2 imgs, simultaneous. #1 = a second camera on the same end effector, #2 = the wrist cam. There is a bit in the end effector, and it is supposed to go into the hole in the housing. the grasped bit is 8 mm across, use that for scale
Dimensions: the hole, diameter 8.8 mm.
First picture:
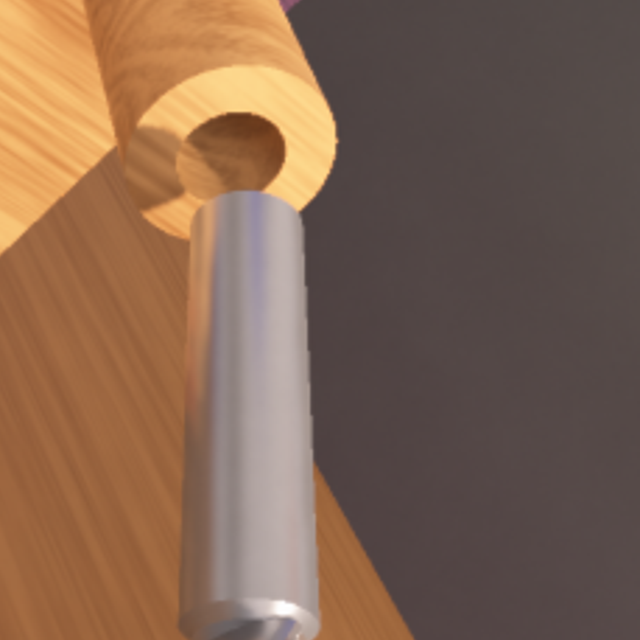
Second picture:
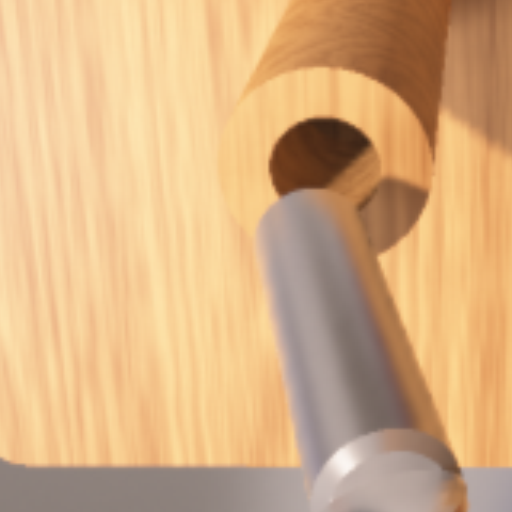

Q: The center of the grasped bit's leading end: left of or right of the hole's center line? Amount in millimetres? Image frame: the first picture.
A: Left, 0.4 mm

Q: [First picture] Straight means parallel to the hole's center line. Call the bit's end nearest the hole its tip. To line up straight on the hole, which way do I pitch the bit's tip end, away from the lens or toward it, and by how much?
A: Away from the lens, 6°

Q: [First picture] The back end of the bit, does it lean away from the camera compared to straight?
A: Yes

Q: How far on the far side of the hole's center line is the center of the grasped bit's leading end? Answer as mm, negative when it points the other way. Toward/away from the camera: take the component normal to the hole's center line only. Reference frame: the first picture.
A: -1.3

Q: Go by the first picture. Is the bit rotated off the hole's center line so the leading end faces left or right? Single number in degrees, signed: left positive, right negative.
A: -14

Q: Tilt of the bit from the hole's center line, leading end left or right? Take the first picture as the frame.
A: Right
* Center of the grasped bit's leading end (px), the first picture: (246, 220)
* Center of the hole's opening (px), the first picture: (231, 159)
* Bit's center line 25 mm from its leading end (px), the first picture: (248, 543)
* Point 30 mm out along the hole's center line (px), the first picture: (336, 460)
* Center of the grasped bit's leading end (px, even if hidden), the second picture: (308, 234)
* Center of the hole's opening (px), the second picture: (325, 169)
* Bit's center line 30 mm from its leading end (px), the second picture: (387, 493)
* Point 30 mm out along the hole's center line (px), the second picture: (263, 376)
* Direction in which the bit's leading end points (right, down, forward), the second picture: [-0.25, -0.31, 0.92]
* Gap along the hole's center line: 8.7 mm
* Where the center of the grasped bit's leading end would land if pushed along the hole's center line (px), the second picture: (323, 185)
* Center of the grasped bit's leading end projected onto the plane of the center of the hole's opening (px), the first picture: (221, 148)
